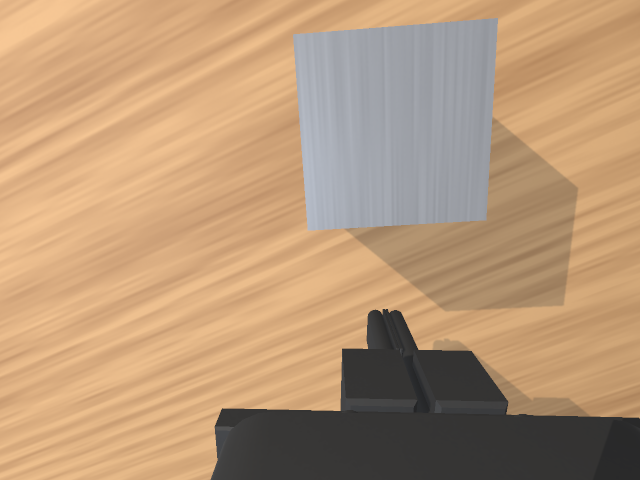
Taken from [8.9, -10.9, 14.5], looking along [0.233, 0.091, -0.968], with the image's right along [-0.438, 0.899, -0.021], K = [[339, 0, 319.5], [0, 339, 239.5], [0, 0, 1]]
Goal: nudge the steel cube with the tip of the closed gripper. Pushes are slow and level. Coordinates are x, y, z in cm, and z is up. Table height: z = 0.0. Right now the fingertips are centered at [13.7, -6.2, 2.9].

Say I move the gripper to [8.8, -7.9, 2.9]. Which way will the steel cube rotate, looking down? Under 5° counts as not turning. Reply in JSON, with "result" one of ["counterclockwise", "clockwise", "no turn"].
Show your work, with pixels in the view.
The push goes from [383, 327] to [407, 189].
In the view, it goes mostly up.
The center of mass is at [380, 137].
The push's line passes right of the center of mass.
Pushing up, right of the center of mass, turns it counterclockwise.
Answer: {"result": "counterclockwise"}

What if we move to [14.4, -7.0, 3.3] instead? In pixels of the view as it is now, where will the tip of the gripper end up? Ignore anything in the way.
[356, 338]
